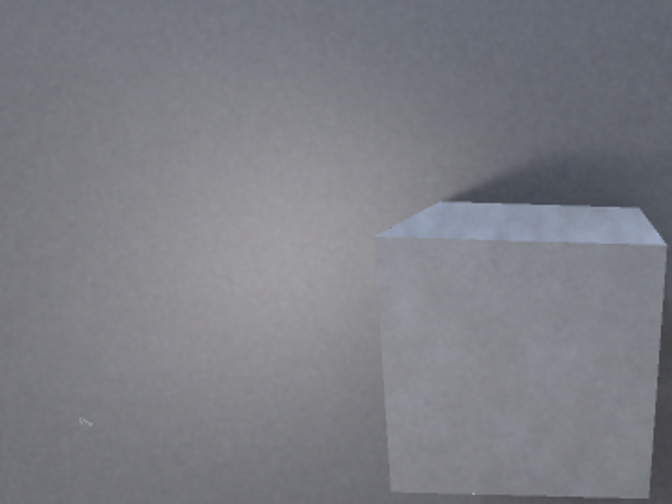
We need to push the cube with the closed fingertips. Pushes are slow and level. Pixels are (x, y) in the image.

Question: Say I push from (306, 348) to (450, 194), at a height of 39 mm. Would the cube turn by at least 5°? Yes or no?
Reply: Yes
